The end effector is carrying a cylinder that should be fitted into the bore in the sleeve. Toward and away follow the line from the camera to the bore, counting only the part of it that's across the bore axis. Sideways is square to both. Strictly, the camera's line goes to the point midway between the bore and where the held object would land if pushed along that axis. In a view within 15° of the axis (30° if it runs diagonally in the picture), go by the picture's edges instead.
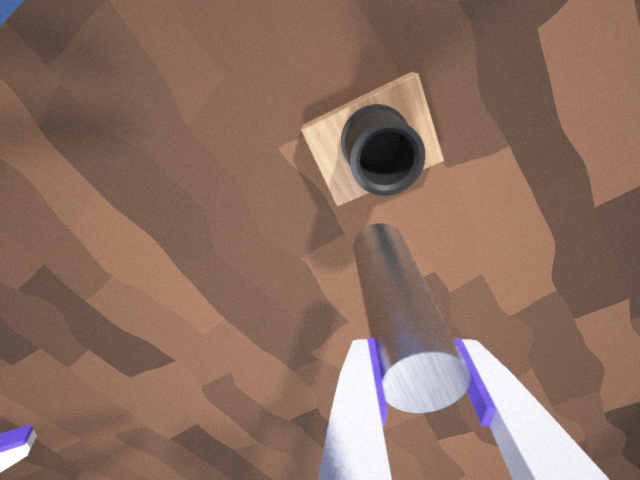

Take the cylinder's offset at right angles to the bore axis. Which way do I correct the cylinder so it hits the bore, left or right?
right

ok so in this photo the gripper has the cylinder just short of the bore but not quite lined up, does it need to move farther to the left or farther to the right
farther to the right

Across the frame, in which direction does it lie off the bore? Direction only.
left

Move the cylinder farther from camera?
No

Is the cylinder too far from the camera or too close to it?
Too far from the camera, by 33.8 mm.

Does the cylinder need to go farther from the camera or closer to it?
Closer to the camera, by 33.8 mm.
